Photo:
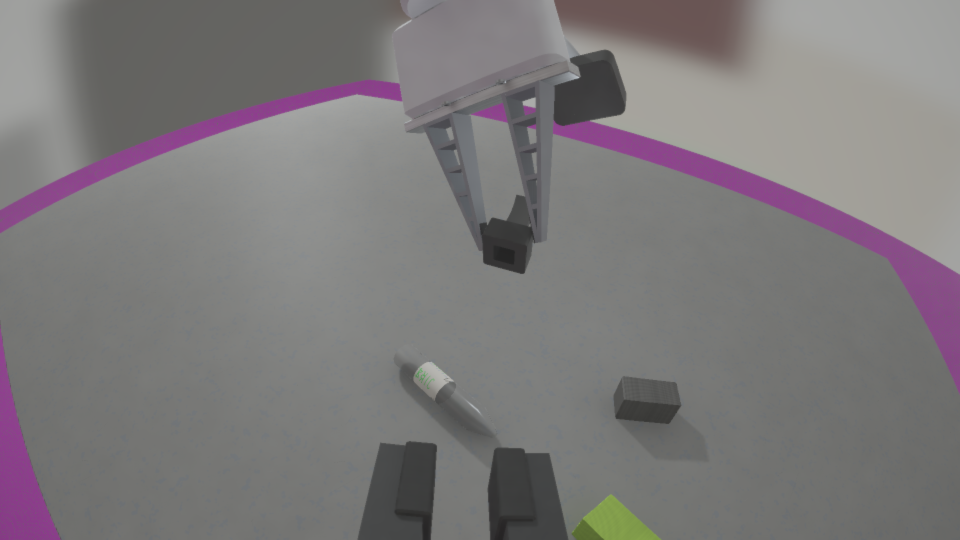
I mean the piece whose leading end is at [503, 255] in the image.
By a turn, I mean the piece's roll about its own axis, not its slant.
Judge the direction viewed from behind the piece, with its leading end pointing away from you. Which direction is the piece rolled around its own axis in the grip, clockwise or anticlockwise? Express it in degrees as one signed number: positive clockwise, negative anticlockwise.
-30
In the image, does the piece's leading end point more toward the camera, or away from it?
toward
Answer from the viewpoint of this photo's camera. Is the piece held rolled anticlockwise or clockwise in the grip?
clockwise
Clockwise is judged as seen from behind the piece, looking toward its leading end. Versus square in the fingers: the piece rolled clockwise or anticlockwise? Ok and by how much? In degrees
anticlockwise, 30°
